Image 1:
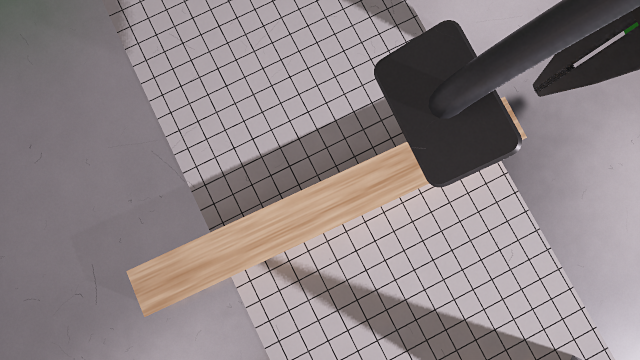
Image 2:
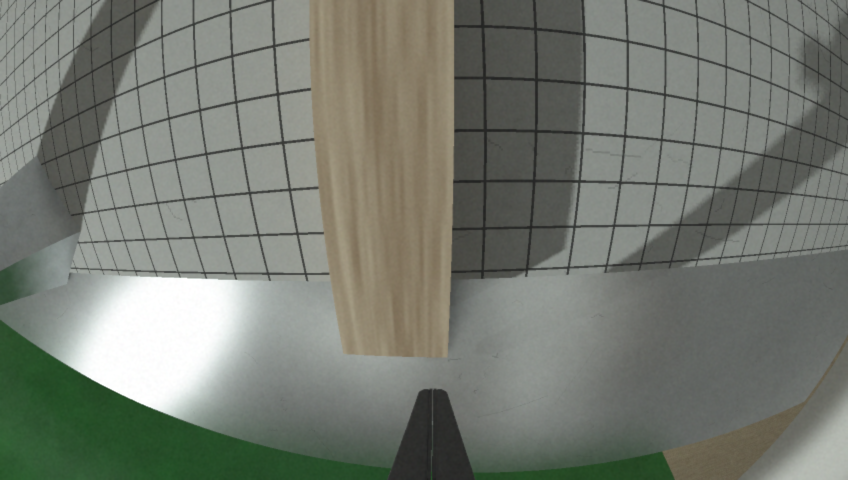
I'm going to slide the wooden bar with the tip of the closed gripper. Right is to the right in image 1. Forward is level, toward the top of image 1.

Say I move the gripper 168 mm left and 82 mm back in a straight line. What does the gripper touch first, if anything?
The wooden bar
